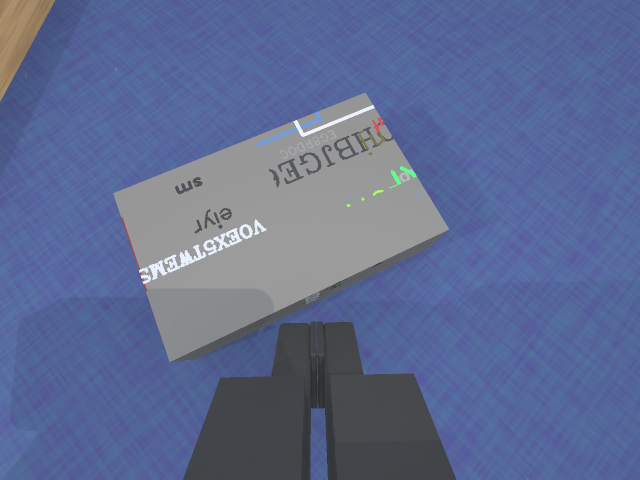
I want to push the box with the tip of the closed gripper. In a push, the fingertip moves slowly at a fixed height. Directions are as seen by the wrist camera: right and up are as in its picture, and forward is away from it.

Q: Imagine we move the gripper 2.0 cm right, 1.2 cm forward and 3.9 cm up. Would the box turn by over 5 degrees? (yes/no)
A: yes

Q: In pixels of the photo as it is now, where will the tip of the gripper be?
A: (371, 231)

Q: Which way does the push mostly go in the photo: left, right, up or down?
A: up

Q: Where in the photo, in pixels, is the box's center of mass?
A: (282, 223)

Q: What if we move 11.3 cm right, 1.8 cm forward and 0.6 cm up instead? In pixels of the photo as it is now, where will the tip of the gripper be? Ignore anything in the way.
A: (606, 315)

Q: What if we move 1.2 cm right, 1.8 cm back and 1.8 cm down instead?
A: (356, 425)

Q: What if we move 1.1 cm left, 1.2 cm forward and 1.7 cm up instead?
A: (287, 291)

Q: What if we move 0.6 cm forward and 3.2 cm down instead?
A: (317, 429)
